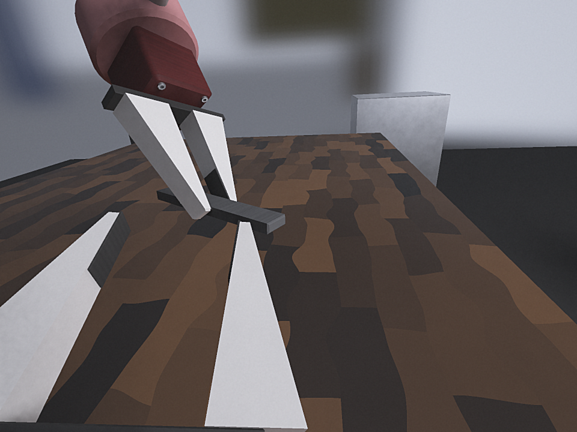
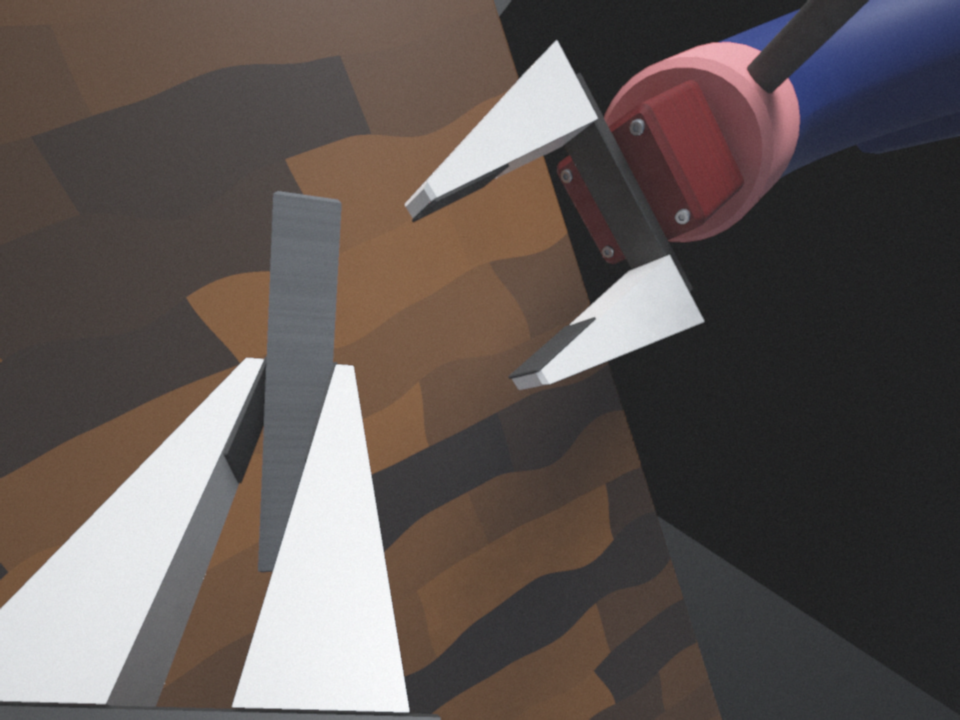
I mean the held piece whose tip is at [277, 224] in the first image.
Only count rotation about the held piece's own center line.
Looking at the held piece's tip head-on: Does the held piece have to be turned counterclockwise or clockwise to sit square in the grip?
Clockwise
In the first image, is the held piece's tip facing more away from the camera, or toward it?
Toward
